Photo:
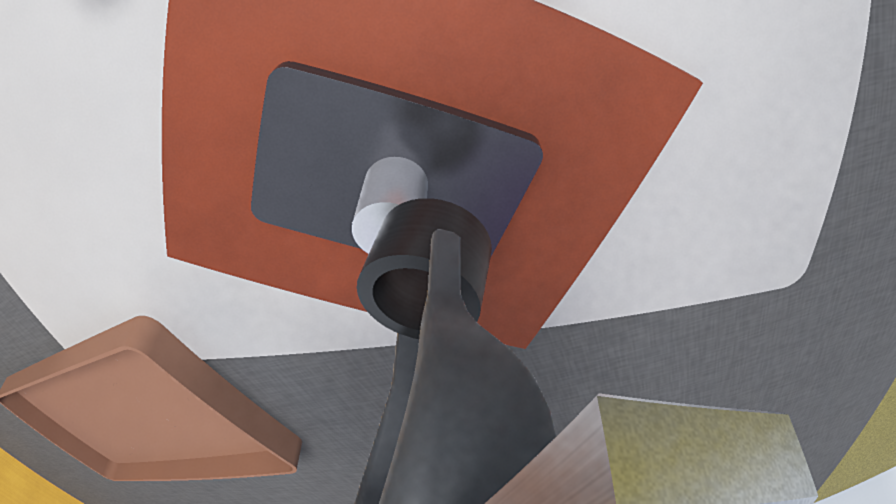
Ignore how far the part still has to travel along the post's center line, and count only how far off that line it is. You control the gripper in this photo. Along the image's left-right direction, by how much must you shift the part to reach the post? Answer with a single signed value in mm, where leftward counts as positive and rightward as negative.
+12.4 mm
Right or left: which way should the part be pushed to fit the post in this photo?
It should be pushed to the left.
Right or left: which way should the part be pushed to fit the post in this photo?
It should be pushed to the left.
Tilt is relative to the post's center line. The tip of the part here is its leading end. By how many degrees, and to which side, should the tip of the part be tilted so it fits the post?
9° to the left
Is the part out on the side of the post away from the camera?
No
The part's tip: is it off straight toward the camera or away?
Toward, by 4°.
